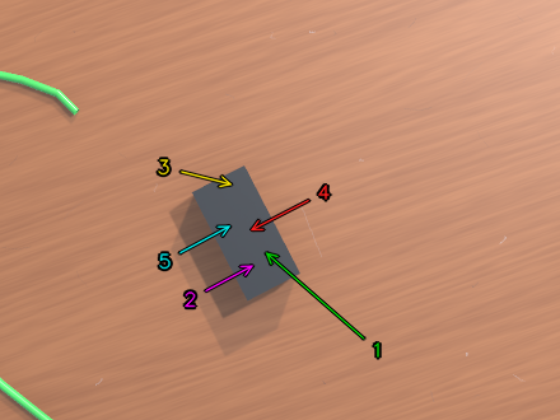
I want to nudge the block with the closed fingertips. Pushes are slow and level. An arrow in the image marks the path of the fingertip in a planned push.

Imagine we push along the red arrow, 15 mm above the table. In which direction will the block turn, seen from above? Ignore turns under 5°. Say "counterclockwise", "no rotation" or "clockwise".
no rotation
